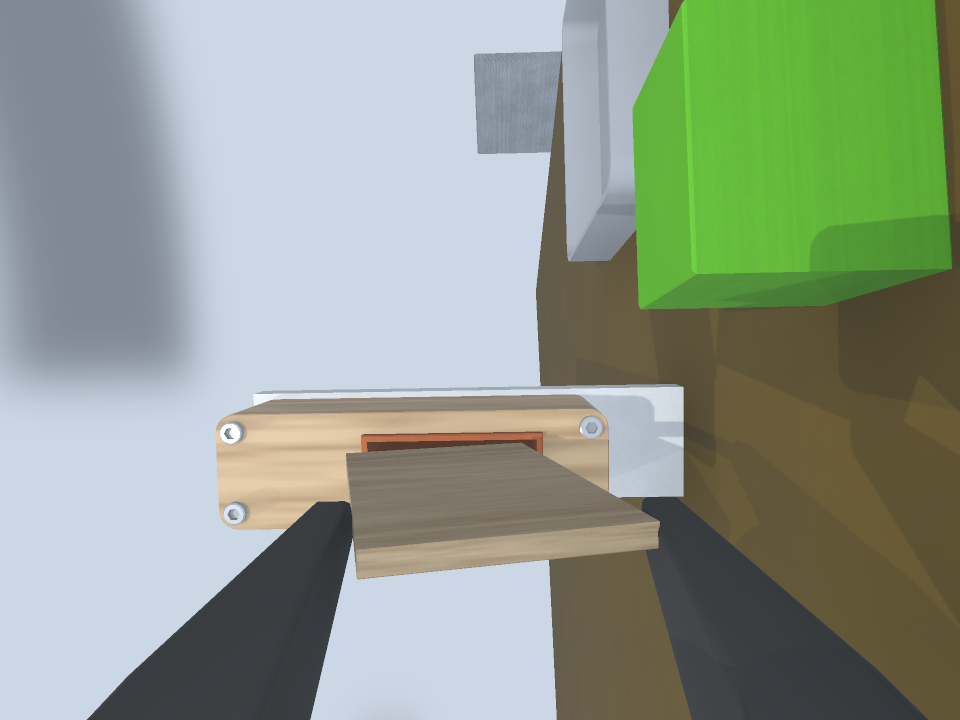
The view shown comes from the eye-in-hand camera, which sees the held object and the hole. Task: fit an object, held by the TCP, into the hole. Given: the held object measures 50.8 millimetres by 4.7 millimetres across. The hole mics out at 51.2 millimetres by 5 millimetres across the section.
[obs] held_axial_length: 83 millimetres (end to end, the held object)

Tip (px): (436, 455)
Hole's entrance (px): (451, 448)
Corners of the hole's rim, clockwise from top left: (367, 442), (536, 439), (537, 455), (367, 458)
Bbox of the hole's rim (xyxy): [367, 439, 537, 458]
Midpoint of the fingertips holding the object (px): (495, 514)
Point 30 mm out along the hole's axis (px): (444, 472)
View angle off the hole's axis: 12°
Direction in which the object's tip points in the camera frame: [-0.22, -0.04, 0.97]
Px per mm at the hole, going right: 3.3
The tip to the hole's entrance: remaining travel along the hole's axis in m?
Hard to tell from nearly end-on: roughly 0.0000 to 0.0190 m. A side view would settle it.
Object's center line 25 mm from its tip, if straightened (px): (427, 476)
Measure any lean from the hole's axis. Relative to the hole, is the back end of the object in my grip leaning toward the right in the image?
Yes
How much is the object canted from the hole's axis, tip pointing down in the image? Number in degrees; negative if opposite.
1
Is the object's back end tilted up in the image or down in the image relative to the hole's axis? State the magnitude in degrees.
1° up
